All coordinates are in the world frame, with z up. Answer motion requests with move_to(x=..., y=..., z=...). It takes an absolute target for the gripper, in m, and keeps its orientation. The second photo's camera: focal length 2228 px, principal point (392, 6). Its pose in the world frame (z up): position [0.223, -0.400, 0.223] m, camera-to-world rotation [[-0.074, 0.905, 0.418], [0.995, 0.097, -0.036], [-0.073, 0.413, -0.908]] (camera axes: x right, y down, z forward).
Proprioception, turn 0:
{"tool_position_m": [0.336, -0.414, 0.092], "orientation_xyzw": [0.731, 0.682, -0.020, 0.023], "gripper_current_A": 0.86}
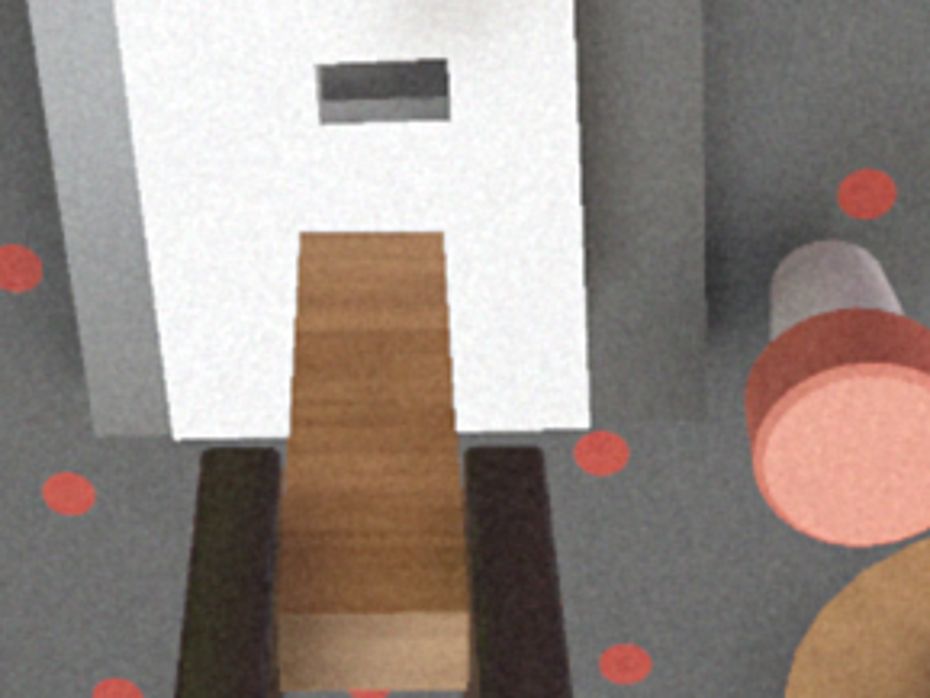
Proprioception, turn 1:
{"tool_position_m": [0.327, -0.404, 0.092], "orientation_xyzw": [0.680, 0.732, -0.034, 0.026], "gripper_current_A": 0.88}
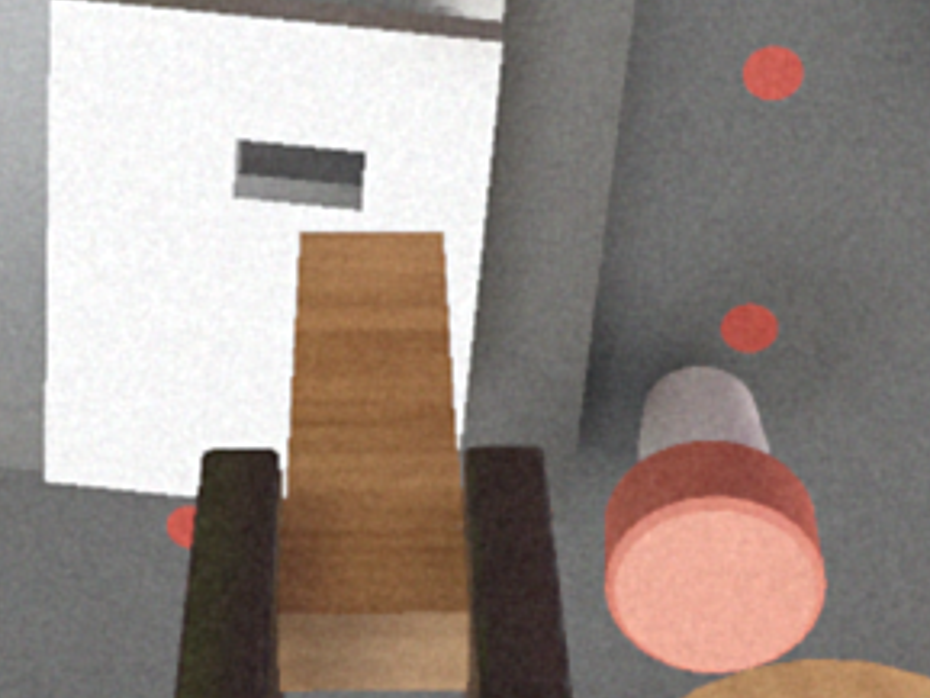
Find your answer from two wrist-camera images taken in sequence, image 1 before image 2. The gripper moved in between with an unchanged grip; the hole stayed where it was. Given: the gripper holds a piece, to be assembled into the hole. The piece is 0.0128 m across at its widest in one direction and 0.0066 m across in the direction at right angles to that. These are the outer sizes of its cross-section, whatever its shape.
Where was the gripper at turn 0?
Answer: [0.336, -0.414, 0.092]

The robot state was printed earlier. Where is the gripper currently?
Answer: [0.327, -0.404, 0.092]

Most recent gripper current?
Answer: 0.88 A
